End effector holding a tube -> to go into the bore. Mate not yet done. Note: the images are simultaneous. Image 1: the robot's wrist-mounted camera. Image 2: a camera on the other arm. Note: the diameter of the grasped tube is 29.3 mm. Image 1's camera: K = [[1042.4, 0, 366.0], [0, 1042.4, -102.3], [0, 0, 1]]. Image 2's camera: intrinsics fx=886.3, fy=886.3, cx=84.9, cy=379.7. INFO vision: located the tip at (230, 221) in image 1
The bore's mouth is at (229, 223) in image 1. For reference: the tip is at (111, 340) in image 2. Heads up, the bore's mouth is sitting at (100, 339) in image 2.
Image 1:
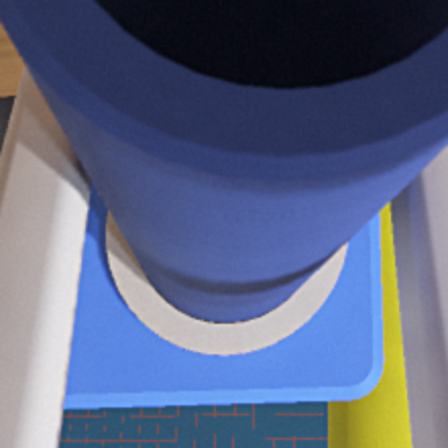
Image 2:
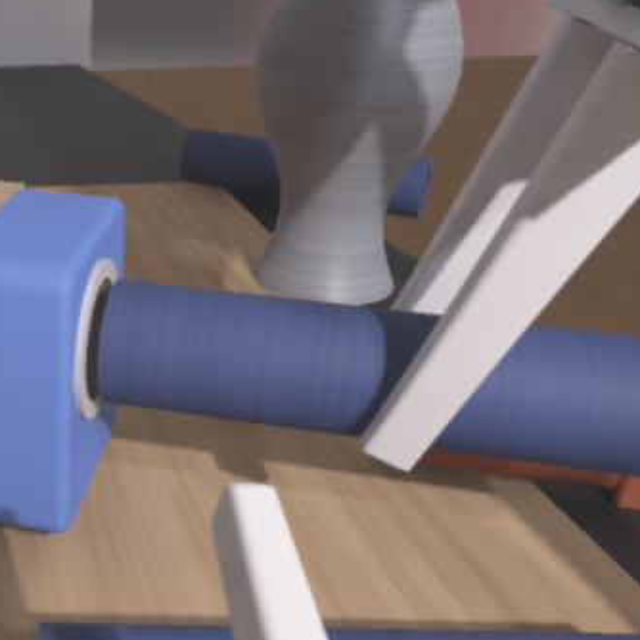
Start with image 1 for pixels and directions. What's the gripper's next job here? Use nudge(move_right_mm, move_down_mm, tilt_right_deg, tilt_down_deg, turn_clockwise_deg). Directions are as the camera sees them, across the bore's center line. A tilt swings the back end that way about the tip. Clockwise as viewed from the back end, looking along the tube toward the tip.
nudge(0.0, -0.1, 0, 0, 0)
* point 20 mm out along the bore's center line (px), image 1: (232, 204)
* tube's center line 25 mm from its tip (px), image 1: (234, 196)
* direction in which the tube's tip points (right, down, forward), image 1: [-0.14, 0.41, 0.90]
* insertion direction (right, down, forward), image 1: [-0.14, 0.42, 0.90]
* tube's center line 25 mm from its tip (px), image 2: (217, 354)
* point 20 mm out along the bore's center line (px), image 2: (184, 350)
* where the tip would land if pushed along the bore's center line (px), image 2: (100, 339)
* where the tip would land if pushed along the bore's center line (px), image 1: (229, 223)
